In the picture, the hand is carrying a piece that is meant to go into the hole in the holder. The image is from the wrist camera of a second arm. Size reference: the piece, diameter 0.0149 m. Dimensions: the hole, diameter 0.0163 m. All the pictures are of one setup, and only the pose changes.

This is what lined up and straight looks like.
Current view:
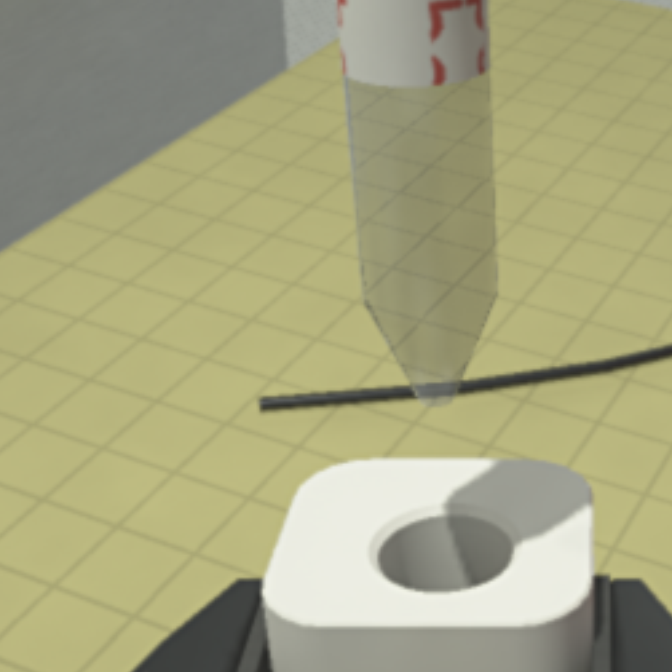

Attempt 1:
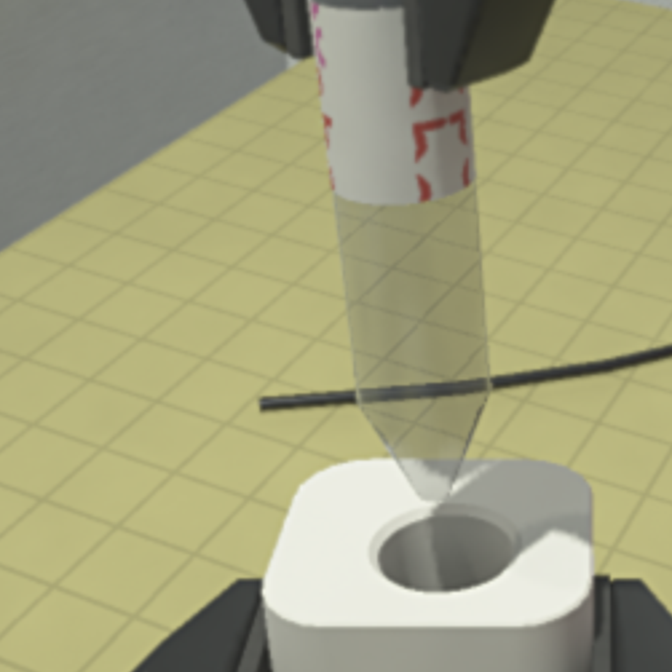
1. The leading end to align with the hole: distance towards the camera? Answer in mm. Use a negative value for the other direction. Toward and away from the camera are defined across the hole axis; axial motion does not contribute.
-1.9

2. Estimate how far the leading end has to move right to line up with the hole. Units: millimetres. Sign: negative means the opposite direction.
1.0

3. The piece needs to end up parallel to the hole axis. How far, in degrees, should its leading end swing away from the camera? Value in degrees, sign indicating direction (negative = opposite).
0.0
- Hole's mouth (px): (445, 545)
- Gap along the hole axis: 8.7 mm

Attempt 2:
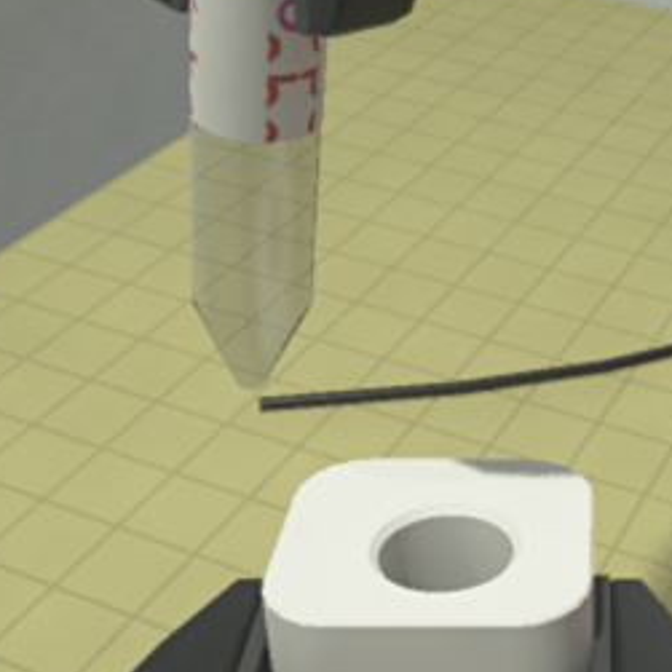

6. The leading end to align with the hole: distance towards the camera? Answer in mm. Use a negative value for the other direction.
27.1

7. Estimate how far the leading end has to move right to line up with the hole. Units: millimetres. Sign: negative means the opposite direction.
21.8

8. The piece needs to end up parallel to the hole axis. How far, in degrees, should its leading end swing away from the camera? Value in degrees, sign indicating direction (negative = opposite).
-9.2
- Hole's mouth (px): (445, 545)
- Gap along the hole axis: 10.6 mm
